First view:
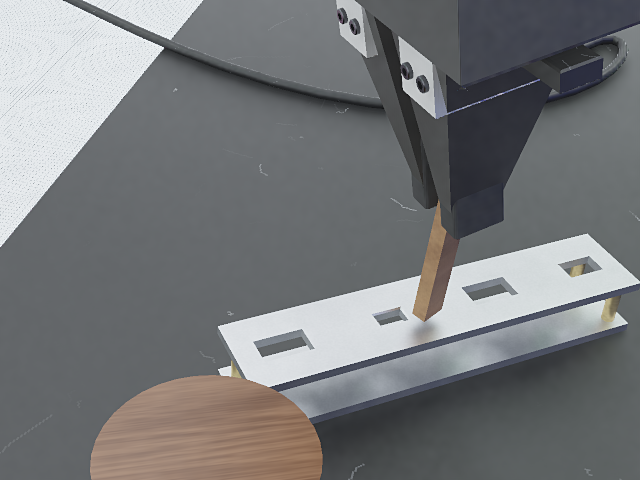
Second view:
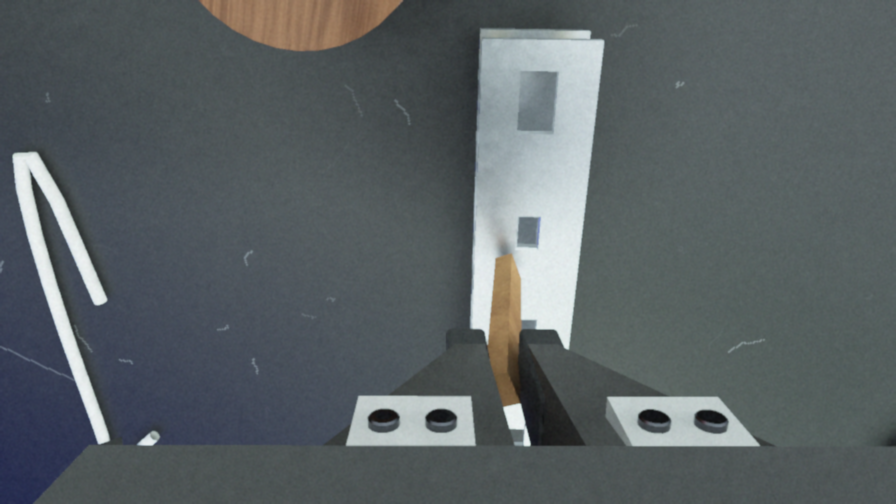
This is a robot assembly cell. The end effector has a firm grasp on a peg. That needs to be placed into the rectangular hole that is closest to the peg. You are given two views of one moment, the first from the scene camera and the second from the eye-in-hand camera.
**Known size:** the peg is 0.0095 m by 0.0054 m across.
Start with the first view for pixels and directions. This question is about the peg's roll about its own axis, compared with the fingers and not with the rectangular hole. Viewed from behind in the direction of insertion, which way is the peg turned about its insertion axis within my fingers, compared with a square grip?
Anticlockwise

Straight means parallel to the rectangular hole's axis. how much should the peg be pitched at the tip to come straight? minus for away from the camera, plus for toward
+4°

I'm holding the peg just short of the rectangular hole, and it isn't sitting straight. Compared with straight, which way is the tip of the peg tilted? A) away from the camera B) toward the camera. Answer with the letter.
A

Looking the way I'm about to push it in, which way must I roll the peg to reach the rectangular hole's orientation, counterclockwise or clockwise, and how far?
Clockwise, 22°.

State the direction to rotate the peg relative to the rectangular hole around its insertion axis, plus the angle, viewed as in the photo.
clockwise, 22°

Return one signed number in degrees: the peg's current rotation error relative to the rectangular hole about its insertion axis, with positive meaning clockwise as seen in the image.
-22

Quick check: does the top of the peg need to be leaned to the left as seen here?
Yes.

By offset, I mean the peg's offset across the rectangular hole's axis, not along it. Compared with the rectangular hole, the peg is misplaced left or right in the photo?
Right
